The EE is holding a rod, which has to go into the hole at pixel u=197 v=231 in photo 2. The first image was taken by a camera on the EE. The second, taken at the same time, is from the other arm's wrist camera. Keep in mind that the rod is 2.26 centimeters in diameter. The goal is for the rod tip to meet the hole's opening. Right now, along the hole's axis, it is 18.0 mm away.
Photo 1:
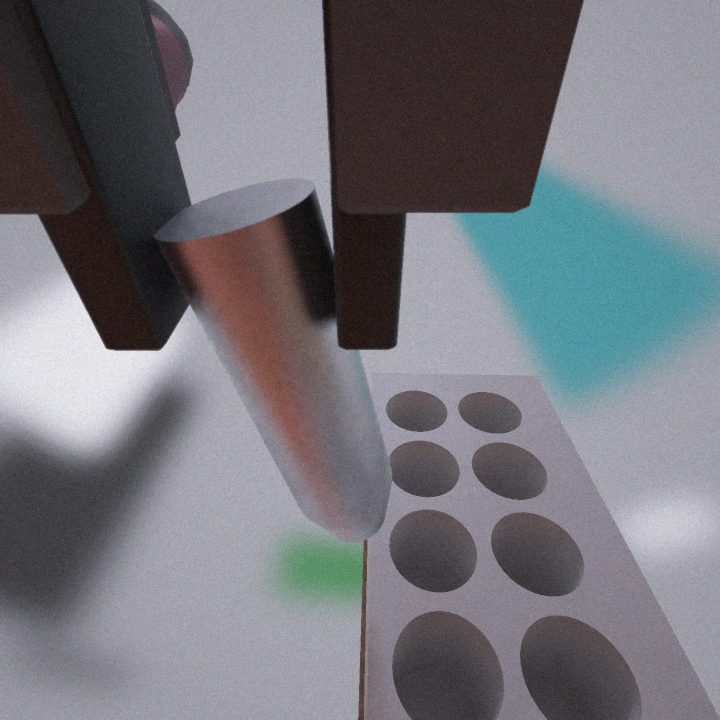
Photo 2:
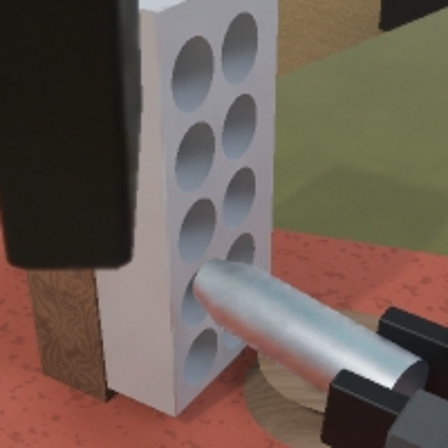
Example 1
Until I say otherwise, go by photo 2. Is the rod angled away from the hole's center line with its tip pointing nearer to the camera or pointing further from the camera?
Further
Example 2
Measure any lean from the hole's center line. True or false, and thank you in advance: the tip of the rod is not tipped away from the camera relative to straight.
False
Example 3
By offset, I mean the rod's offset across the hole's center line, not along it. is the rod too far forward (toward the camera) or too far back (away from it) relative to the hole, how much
too far forward, 15.3 mm
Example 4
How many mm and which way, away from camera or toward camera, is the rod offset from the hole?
15.3 mm toward the camera.
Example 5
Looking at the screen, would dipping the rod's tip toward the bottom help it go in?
Yes
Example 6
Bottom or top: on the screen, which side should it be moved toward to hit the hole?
top
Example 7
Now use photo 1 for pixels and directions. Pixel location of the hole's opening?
(432, 547)
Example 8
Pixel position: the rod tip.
(356, 513)
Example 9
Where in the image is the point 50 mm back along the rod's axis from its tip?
(294, 356)
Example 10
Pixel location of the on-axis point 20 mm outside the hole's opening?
(440, 502)
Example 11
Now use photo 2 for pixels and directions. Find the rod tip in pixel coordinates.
(208, 279)
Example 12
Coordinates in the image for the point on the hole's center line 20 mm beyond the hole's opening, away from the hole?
(246, 246)
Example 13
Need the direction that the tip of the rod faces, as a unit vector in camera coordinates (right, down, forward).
[-0.69, -0.43, 0.58]
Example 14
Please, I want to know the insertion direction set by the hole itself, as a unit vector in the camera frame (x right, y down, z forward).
[-0.82, -0.29, 0.49]
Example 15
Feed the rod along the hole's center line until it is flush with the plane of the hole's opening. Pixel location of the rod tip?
(163, 264)
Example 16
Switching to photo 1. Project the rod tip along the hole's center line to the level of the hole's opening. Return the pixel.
(357, 553)
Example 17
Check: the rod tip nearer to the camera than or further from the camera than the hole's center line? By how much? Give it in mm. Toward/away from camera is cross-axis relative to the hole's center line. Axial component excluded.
Nearer, 4.8 mm
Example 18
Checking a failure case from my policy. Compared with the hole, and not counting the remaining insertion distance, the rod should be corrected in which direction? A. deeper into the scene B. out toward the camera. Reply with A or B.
A
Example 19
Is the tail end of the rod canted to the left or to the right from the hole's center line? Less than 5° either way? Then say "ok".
Left
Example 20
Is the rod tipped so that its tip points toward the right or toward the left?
Its tip points toward the right.
